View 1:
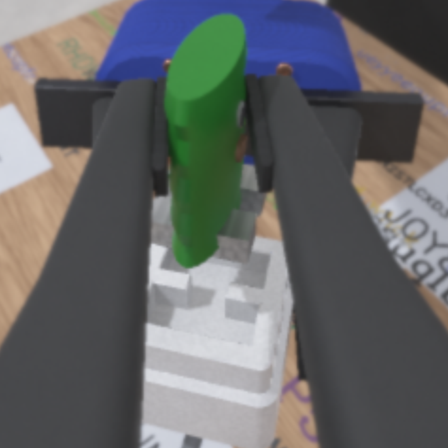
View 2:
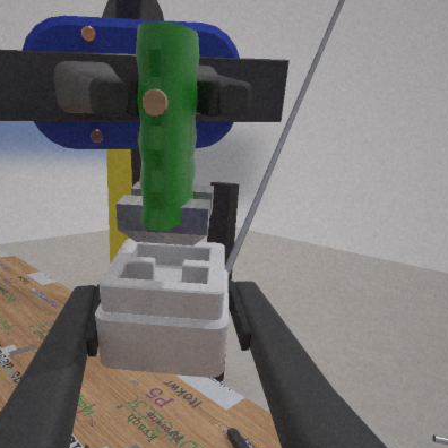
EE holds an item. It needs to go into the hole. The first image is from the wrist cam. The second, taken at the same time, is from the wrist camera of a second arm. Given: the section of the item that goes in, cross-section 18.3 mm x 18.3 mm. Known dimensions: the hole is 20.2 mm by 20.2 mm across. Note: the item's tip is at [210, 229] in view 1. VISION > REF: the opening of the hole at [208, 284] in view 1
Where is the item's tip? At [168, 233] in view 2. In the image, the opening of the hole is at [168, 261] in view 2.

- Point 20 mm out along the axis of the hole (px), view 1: [207, 207]
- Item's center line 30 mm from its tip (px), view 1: [208, 97]
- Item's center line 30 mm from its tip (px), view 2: [169, 86]
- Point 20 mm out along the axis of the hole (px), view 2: [168, 181]
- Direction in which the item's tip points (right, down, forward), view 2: [-0.02, 0.89, 0.46]
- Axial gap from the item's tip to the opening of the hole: 9.4 mm
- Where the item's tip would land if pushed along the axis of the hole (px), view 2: [168, 270]
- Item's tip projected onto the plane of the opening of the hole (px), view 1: [210, 263]

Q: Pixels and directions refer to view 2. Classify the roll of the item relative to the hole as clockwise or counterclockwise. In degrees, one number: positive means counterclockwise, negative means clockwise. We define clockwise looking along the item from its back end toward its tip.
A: -2

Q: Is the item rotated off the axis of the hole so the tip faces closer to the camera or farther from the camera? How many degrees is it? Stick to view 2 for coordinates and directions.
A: 0 degrees

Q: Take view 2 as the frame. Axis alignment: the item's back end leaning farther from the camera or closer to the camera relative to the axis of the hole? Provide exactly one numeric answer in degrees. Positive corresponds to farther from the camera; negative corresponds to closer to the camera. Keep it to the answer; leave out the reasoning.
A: 0

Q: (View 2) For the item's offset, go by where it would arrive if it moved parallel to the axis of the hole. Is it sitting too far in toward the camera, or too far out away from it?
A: Too far in toward the camera

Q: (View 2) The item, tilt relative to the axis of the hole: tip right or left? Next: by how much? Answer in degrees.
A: 0 degrees

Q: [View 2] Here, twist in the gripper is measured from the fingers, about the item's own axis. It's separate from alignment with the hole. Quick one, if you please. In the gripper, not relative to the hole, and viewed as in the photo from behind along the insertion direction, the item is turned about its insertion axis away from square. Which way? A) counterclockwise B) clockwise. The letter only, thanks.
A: B

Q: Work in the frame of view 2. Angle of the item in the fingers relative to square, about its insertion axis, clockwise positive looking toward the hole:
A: +18°
